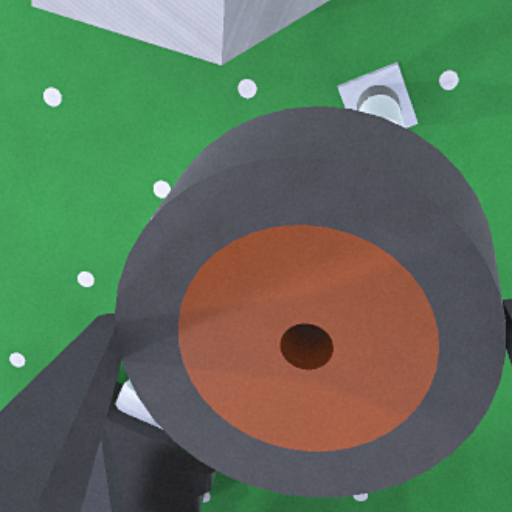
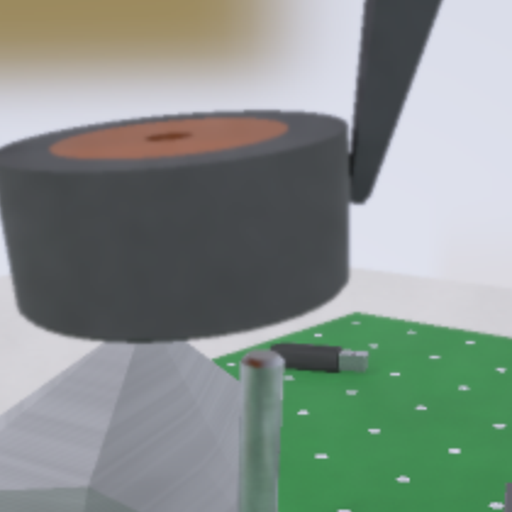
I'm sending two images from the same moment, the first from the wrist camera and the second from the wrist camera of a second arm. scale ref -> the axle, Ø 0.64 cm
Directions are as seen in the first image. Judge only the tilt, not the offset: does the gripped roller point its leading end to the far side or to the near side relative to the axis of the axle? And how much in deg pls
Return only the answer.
1° to the far side

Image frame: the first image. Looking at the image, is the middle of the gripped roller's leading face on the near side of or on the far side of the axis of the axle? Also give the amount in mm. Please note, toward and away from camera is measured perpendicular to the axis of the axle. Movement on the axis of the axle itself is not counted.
4 mm to the near side

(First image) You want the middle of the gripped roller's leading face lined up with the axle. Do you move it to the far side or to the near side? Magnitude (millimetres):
4 mm to the far side

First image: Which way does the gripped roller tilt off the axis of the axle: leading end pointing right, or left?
right

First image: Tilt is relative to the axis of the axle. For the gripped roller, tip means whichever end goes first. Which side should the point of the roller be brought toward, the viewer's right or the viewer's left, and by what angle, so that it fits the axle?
The viewer's left, 5°
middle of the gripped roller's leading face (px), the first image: [323, 272]
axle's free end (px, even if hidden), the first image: [400, 266]
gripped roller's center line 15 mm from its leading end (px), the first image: [312, 324]
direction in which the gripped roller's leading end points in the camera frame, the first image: [0.11, -0.51, 0.85]
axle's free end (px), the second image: [262, 354]
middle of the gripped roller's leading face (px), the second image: [183, 289]
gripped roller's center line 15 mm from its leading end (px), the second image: [173, 181]
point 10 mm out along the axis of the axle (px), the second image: [264, 287]
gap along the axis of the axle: 9 mm
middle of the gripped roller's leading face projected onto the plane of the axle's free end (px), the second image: [184, 346]
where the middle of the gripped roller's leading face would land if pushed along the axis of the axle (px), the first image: [324, 247]

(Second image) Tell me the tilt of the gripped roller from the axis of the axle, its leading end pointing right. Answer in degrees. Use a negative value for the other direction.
5

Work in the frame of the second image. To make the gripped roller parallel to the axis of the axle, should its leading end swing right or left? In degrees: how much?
5° left
